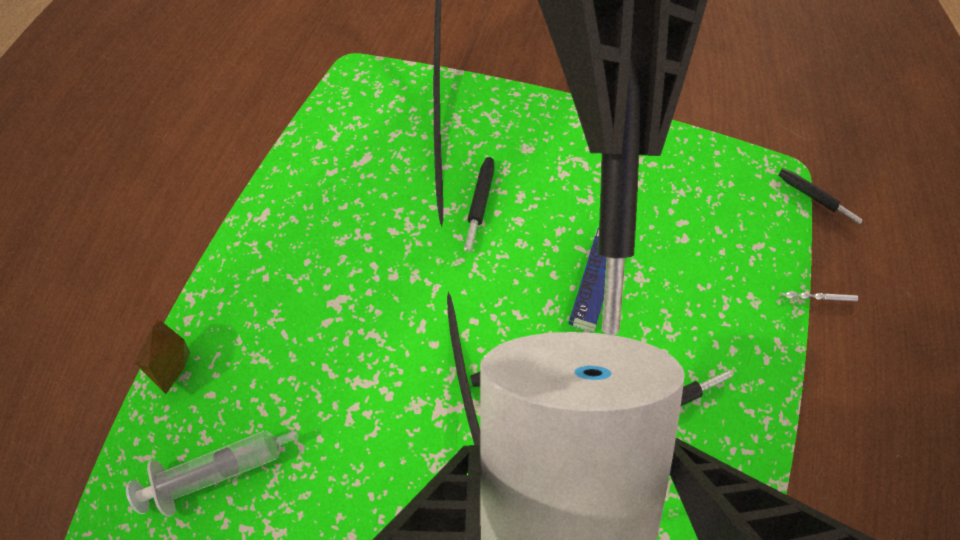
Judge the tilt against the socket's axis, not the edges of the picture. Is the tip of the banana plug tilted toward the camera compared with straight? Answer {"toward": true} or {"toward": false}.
{"toward": false}
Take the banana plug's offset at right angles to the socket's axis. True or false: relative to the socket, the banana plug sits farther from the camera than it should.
True
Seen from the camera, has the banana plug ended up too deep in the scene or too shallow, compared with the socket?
Too deep
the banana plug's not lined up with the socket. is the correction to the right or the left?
to the left
